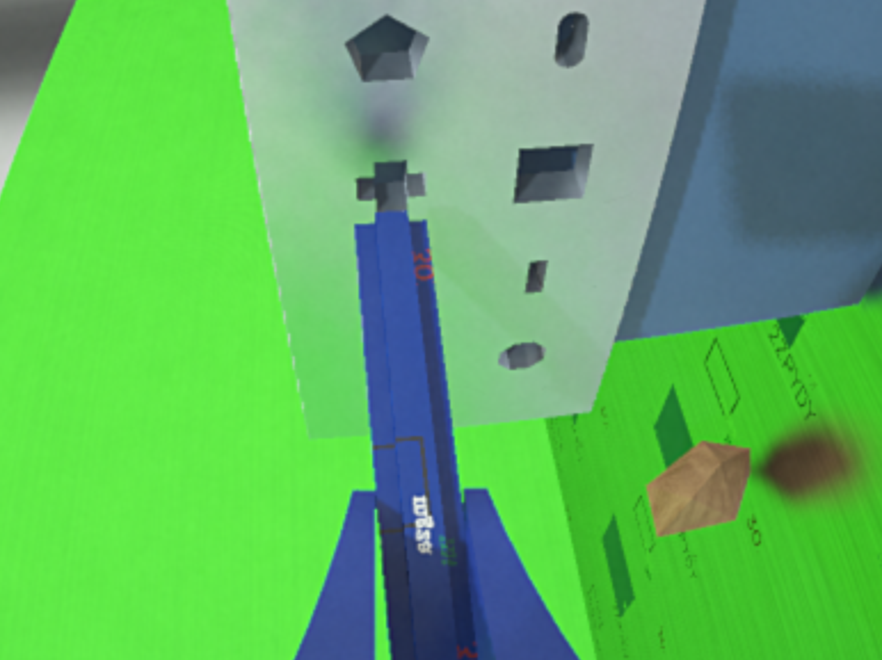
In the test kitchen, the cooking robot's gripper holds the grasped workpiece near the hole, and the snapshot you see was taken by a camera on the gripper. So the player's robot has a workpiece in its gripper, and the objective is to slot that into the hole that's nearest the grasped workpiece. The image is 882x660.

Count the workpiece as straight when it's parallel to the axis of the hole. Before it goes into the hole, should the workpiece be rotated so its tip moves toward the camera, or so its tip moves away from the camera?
It should be rotated so its tip moves away from the camera.
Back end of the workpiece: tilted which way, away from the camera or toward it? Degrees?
Away from the camera, 12°
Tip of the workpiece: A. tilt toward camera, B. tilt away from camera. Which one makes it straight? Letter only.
B
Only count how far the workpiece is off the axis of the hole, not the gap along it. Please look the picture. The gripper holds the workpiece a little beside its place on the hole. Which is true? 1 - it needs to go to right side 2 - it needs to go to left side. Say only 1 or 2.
1
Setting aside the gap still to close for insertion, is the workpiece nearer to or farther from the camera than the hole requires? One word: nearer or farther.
nearer
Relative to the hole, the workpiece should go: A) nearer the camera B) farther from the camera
B
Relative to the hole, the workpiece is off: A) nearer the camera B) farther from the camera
A
